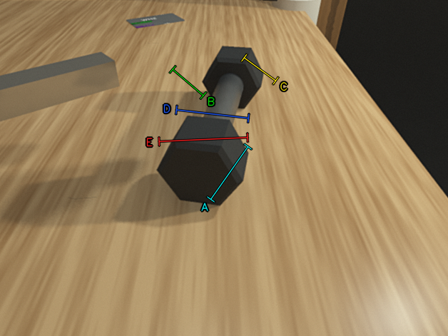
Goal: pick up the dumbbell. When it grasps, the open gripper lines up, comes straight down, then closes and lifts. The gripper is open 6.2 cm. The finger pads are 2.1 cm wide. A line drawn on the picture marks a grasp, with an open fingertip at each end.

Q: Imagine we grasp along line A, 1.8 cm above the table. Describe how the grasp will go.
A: It swings in the fingers, since they grip too far from its center of mass.
